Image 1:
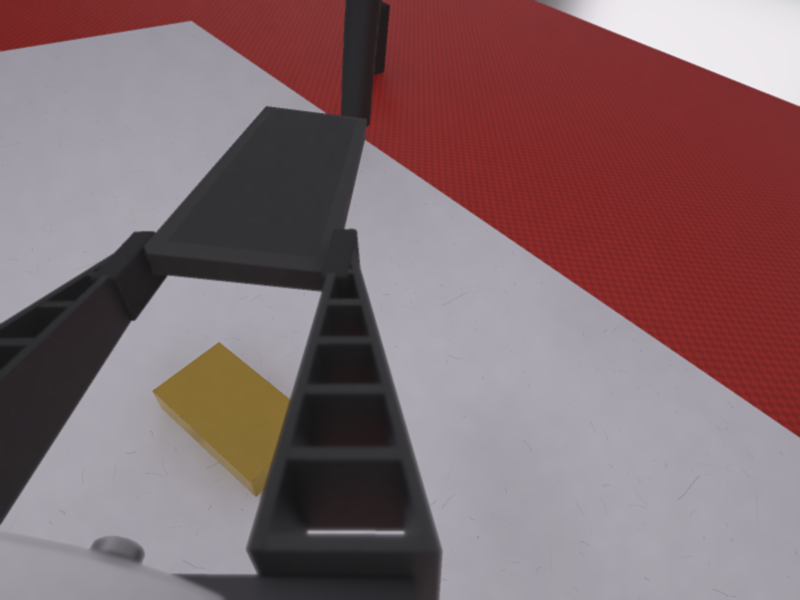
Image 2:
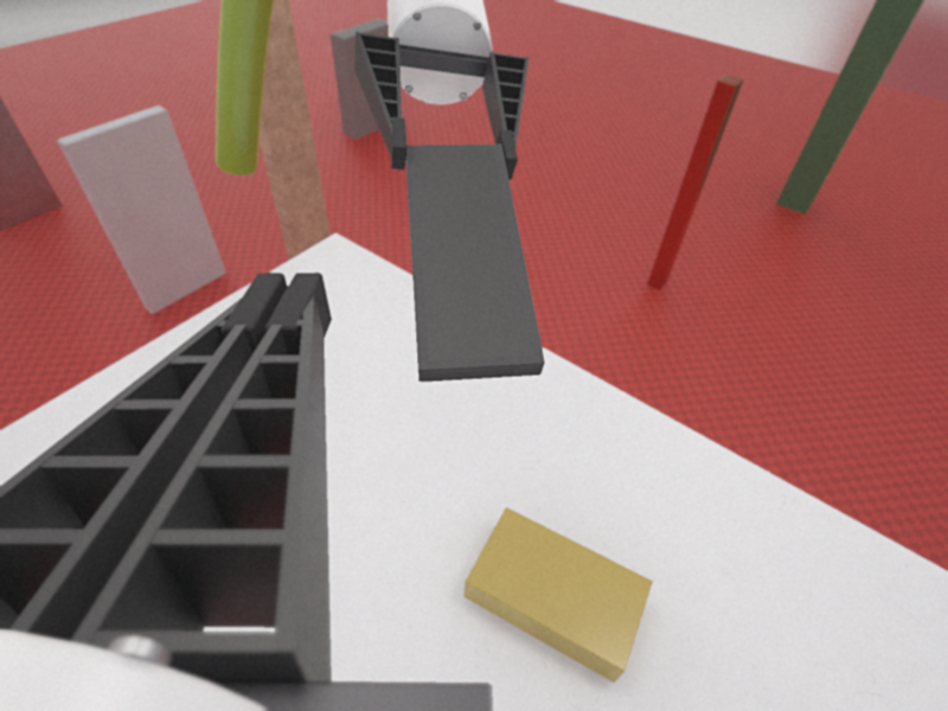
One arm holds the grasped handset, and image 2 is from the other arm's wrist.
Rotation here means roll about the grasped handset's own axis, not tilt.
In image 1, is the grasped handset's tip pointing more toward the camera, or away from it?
Away
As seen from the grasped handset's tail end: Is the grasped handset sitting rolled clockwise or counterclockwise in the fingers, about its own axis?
Clockwise
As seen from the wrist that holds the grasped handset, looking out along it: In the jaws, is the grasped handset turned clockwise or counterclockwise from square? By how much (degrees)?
Clockwise, 8 deg
